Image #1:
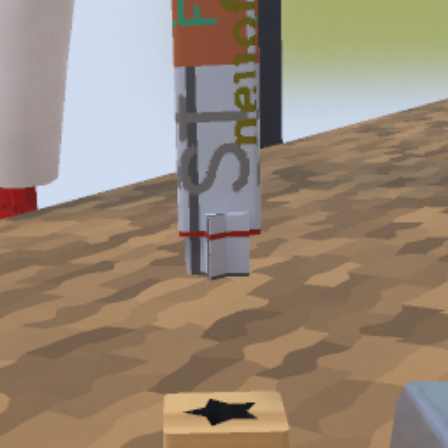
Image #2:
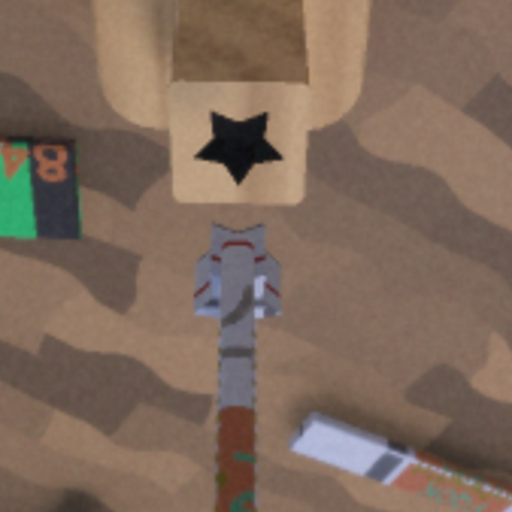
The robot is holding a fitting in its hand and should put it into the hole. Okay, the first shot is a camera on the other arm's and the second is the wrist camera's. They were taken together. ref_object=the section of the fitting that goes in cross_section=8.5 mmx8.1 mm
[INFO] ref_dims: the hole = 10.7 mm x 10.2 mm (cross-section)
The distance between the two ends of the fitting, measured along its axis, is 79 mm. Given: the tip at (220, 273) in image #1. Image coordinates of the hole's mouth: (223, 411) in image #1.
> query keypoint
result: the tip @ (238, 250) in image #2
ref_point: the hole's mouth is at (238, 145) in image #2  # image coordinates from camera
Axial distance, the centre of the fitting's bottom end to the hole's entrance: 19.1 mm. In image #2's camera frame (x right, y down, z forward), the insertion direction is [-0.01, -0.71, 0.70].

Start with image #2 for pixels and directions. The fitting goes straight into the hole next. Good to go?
Yes. It's lined up and straight, so slide it straight in.

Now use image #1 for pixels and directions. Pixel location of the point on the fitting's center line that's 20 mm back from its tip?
(217, 118)

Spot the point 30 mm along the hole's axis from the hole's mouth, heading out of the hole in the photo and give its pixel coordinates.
(218, 190)

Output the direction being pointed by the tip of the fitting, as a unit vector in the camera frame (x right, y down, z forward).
[0.05, 0.97, 0.24]

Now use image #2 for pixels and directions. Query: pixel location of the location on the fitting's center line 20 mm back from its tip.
(236, 391)

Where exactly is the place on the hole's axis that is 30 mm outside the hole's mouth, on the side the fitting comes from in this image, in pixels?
(237, 322)

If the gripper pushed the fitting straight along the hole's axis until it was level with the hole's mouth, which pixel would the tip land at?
(238, 145)

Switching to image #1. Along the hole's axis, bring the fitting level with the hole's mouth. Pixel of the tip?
(223, 411)
